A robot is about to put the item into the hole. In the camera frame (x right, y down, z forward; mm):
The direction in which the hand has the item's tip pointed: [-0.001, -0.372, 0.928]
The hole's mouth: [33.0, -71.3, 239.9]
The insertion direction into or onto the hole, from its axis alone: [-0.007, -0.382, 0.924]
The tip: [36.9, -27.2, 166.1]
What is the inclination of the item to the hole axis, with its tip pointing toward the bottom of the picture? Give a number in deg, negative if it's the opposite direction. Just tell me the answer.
1
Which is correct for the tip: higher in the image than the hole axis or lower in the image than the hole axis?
Lower
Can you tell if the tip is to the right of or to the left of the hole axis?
Right
